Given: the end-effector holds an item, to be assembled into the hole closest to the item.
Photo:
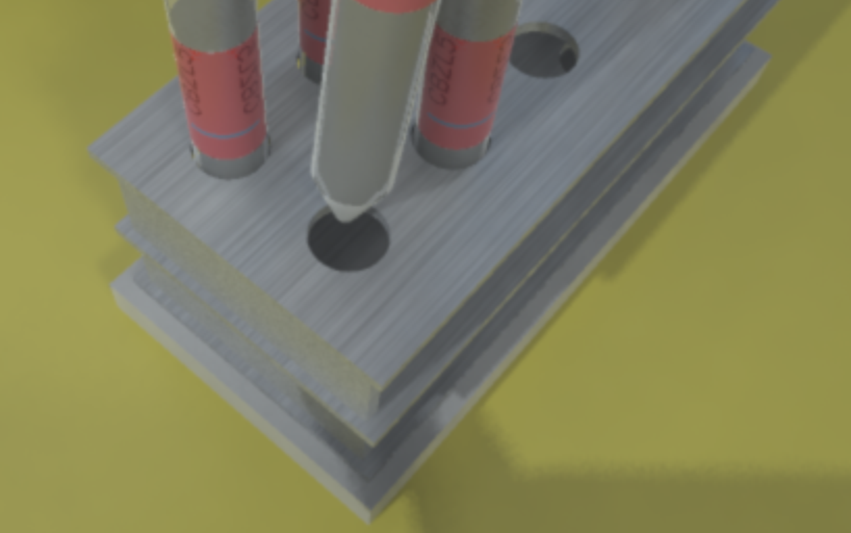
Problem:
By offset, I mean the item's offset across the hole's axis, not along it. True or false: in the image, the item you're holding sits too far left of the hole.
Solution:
True
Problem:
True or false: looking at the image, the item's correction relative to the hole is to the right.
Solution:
True
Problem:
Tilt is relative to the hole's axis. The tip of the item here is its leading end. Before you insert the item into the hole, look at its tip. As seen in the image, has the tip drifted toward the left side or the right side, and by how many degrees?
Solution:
The left side, 5 degrees
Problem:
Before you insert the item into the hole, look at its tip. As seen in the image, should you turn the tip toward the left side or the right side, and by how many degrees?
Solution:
The right side, 5 degrees
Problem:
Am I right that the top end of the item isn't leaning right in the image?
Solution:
No
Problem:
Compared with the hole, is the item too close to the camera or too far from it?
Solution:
Too far
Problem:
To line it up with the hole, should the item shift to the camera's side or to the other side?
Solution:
the camera's side
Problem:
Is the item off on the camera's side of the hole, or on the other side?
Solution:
the other side
